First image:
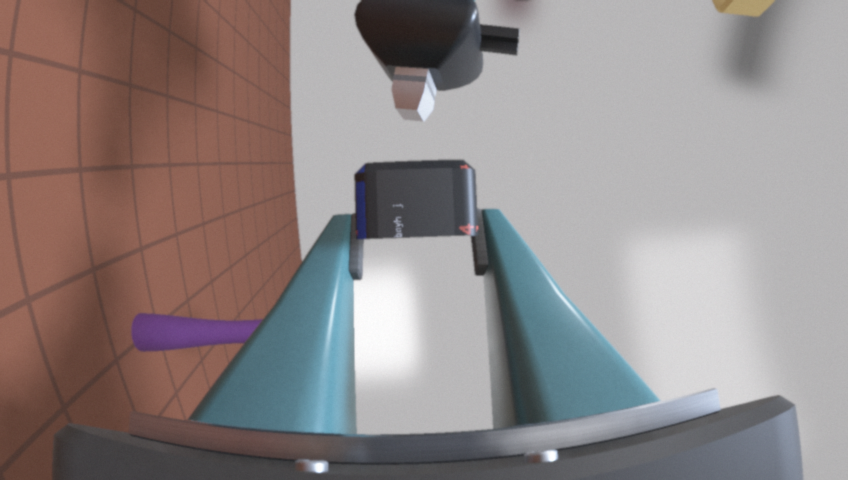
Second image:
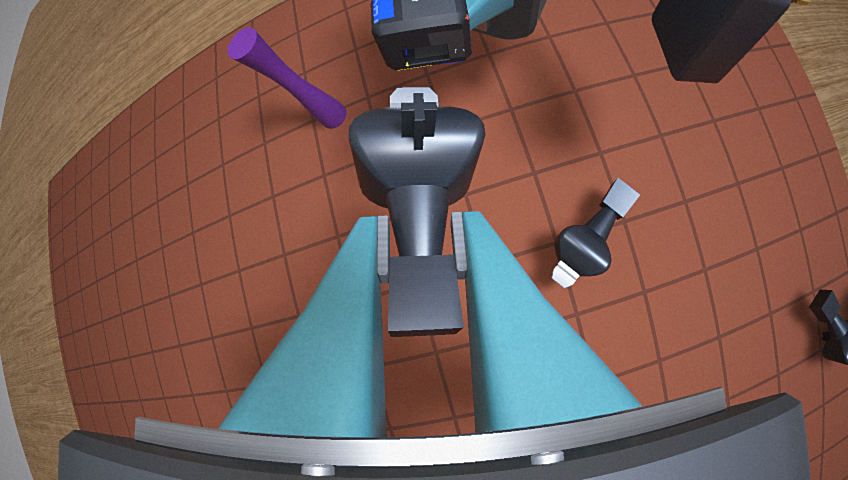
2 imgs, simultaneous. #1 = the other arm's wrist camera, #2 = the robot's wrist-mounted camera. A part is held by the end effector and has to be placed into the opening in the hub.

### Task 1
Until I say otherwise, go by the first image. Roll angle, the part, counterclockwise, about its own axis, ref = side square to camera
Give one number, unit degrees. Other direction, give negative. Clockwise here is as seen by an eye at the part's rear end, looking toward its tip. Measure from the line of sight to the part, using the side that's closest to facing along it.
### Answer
-15

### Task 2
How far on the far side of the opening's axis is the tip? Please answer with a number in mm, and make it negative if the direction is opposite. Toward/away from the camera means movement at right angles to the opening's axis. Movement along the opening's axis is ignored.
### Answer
4.7

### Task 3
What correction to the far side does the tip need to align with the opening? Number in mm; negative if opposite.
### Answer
-4.7

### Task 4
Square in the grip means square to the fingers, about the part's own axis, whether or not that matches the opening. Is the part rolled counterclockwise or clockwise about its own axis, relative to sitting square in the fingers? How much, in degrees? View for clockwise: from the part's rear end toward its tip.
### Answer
3 deg clockwise

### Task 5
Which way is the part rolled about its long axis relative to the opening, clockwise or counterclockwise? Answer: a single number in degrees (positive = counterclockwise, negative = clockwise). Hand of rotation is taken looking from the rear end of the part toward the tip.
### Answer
-11

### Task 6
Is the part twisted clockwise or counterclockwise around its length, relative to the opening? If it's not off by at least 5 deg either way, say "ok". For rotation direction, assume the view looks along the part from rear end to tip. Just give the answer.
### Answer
Clockwise

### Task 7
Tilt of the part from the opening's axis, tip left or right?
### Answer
Left
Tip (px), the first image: (410, 115)
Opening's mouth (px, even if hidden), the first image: (398, 170)
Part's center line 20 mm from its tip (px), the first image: (423, 47)
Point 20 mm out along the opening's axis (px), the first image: (396, 92)
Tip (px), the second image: (412, 93)
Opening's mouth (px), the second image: (425, 55)
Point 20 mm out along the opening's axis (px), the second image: (431, 109)
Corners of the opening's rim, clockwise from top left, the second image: (401, 51), (446, 44), (449, 59), (406, 65)
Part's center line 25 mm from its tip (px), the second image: (416, 165)
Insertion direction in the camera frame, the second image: [-0.09, -0.99, 0.12]
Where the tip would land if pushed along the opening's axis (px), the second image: (409, 52)
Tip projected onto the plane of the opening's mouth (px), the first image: (412, 173)
